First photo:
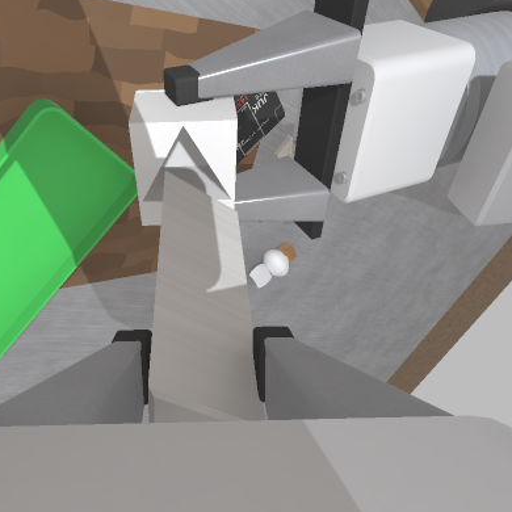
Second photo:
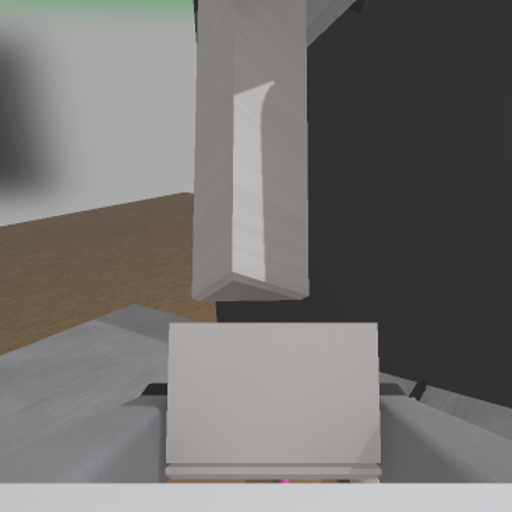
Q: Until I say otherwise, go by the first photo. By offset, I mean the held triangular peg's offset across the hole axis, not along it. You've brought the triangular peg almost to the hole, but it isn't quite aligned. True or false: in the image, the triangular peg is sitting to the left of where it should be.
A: False

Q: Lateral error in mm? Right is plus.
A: 1.3 mm

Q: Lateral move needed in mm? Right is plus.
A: -1.3 mm

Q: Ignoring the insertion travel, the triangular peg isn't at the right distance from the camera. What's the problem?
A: It's too far from the camera.

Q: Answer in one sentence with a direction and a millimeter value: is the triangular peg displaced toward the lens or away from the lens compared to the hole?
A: It is displaced 6.7 mm away from the lens.

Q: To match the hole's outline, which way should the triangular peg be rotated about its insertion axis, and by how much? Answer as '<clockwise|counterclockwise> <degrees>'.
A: clockwise 25.0

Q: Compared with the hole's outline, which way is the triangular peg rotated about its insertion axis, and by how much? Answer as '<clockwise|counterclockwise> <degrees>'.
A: counterclockwise 25.0

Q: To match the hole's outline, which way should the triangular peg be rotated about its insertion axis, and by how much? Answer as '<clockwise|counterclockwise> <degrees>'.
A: clockwise 25.0
